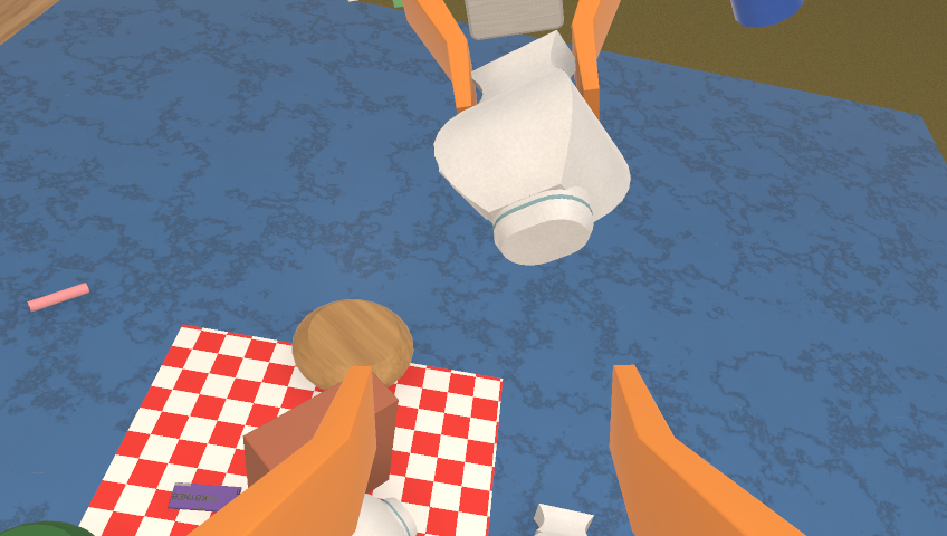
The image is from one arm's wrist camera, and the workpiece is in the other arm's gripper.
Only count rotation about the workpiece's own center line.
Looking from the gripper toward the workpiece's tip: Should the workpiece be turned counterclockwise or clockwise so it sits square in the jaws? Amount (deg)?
counterclockwise, 23°
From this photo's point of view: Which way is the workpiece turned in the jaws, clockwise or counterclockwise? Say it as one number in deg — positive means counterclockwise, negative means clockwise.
23
